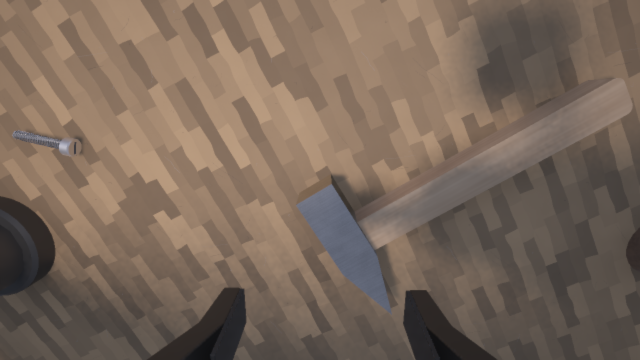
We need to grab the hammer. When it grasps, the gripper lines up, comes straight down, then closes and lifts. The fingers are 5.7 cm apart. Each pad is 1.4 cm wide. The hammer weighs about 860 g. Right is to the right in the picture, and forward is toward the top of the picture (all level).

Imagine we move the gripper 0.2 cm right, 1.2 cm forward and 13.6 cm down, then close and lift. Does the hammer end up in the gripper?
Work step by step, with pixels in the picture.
Open fingertips: (291, 178) and (364, 179)
Their height above the table: 2.0 cm
Way in: clear.
The fingers overlap it by 1.2 cm from their tips.
They meet a corner or a slope.
That's too steep for friction to hold.
Answer: No
